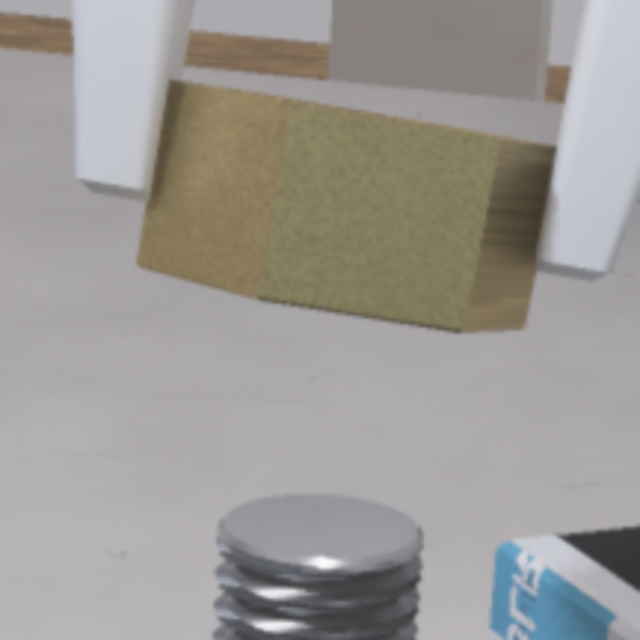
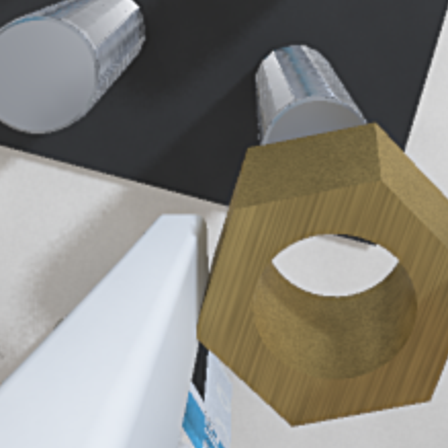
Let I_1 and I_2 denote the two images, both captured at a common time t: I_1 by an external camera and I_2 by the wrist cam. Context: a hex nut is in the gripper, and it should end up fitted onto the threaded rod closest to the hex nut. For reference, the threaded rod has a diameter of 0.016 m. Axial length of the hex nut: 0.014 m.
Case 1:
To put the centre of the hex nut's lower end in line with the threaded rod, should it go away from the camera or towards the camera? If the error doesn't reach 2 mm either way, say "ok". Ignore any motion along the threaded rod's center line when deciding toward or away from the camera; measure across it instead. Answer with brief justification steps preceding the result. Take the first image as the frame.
The first image: leading end at (331, 299), threaded rod at (321, 525)
The second image: leading end at (335, 233), threaded rod at (318, 153)
Let g be the gap along the axis, d the offset away from the first image's camera, and s the offset to the right in the first image
s ≈ -0.2 mm
In the first image it looks 16.6 mm out along the axis: 0.94 g + 0.33 d = 16.6
In the second image it looks 9.2 mm out along the axis: 0.28 g + 0.93 d - 0.24 s = 9.2
Solving: g = 15.9 mm, d = 5.1 mm
Final answer: towards

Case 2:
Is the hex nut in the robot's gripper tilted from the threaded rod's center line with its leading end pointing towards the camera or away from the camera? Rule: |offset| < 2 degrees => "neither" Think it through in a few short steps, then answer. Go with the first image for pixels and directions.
If it were straight, the hex nut would be seen about 75° from end-on
It's seen about 86° from end-on
Its back end leans 86 - 75 = 11° away from the camera, so its leading end points towards the camera
Final answer: towards

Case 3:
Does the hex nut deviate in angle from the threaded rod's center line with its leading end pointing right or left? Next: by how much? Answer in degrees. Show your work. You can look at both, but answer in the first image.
Leading end at (331, 299)
10 mm back along its center line: (356, 162)
If it were straight, that would be at (339, 164)
The difference has a component of 17.1 px right
At about 13.74 px/mm, that's 17.1 / 13.74 = 1.2 mm
Its back end leans asin(1.2 / 10) = 7° that way, so its leading end points left
Final answer: 7 degrees left
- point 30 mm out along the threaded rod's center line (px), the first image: (344, 120)
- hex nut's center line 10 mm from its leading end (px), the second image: (335, 286)
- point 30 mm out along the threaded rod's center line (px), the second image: (345, 234)
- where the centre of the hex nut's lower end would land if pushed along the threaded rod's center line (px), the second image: (322, 191)
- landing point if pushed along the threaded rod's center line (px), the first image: (320, 502)

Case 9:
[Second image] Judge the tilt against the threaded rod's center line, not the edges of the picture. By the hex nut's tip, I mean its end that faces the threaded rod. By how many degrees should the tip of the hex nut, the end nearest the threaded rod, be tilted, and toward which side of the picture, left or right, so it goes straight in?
10° to the left

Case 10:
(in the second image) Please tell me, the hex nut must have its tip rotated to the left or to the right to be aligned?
To the left.
